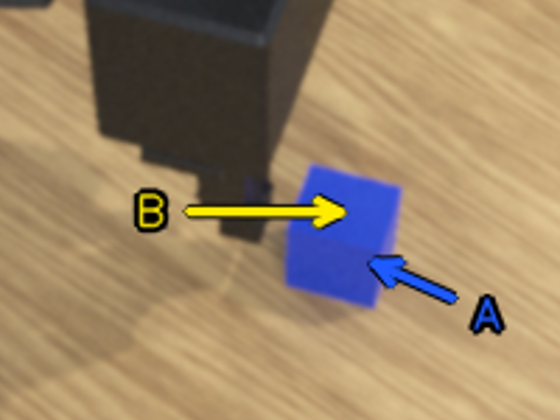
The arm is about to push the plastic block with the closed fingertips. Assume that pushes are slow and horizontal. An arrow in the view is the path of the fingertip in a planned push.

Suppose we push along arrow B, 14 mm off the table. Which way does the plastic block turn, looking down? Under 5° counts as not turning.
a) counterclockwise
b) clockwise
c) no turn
b
